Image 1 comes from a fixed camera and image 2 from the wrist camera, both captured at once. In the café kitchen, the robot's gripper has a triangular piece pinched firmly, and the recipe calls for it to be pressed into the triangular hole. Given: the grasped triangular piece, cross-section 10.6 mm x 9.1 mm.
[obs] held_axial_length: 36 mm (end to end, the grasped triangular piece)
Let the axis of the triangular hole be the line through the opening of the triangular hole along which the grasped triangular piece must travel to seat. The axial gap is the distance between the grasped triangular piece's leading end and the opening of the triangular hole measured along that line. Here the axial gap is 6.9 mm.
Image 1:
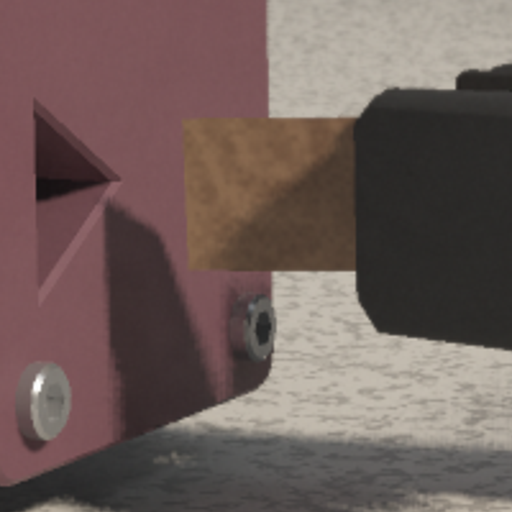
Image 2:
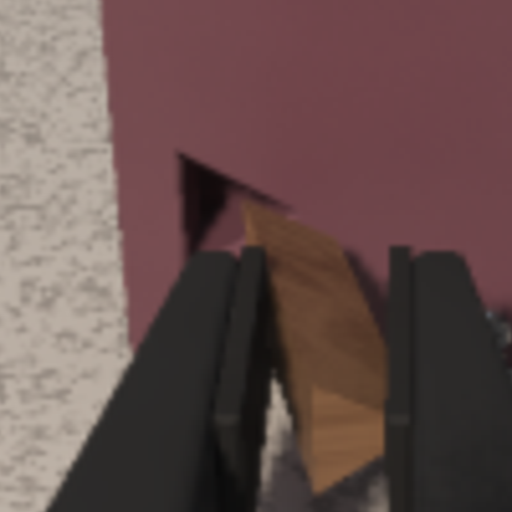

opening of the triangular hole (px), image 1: (66, 195)
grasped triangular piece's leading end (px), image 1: (195, 188)
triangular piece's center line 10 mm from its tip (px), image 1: (338, 188)
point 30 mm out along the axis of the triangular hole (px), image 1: (474, 219)
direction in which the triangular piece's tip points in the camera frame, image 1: [-0.93, 0.03, 0.38]
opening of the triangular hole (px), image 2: (220, 213)
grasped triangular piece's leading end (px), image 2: (276, 244)
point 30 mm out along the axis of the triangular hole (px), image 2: (189, 367)
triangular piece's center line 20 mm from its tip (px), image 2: (313, 341)
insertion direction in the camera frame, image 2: [0.00, -0.49, 0.87]
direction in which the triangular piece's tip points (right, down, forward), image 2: [-0.23, -0.46, 0.86]
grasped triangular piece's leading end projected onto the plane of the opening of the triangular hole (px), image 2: (280, 213)
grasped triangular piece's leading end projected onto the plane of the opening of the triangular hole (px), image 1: (108, 184)
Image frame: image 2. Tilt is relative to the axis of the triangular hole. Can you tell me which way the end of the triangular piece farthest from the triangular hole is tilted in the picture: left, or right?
Right
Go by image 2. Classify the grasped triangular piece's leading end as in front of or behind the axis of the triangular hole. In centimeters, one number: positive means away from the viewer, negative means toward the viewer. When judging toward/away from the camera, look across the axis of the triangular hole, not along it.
-0.12
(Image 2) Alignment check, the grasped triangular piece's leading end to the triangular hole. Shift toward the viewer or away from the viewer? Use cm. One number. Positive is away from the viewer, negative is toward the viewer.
0.12
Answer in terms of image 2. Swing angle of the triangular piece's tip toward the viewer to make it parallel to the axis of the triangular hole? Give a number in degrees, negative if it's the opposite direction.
4
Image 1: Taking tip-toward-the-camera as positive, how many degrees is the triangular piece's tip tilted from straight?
13 degrees
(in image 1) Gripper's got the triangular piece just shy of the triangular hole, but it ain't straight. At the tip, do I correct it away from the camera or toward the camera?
Away
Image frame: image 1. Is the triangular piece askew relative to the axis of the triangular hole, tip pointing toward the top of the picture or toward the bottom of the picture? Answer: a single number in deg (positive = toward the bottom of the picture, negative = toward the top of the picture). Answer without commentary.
3
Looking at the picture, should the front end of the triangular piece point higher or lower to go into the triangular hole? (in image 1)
higher
